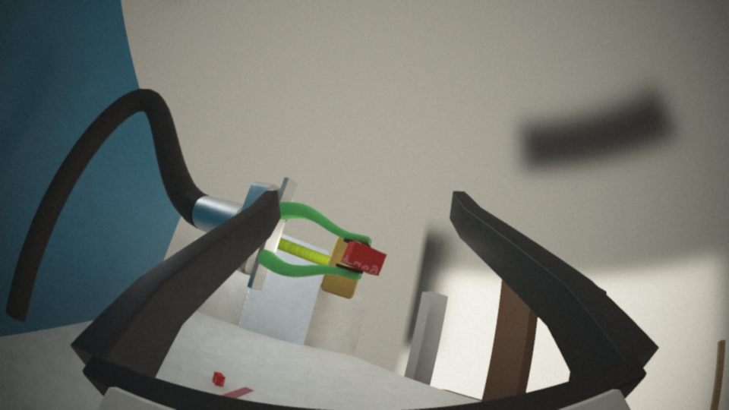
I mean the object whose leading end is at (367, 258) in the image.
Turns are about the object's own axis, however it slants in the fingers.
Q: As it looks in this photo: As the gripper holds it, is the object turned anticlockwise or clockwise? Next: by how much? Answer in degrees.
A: clockwise, 5°
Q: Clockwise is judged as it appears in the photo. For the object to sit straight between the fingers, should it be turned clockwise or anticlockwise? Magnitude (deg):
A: anticlockwise, 5°
